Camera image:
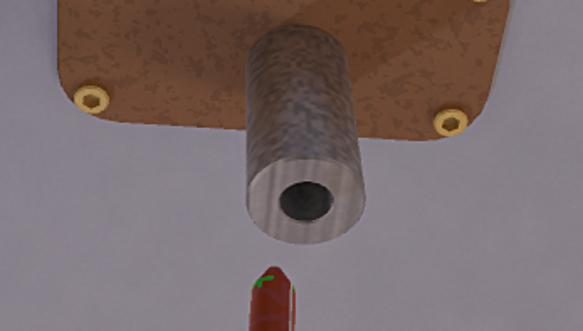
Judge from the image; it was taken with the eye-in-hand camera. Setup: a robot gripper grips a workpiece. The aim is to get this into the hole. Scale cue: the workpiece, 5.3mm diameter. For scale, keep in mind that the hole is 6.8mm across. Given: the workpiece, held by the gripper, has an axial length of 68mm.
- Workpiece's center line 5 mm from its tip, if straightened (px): (275, 303)
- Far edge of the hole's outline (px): (306, 222)
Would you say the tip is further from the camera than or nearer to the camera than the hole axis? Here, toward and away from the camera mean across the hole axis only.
Further
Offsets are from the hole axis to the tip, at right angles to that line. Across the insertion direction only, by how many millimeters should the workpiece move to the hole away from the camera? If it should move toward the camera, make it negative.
-2.7 mm
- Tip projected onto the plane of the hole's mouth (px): (273, 220)
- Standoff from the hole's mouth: 8.6 mm
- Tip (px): (274, 271)
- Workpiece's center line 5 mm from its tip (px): (273, 303)
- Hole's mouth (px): (306, 203)
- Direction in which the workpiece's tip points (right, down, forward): [0.06, -0.49, 0.87]
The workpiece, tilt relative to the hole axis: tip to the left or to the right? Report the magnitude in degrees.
Right, 3 deg
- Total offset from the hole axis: 5.1 mm
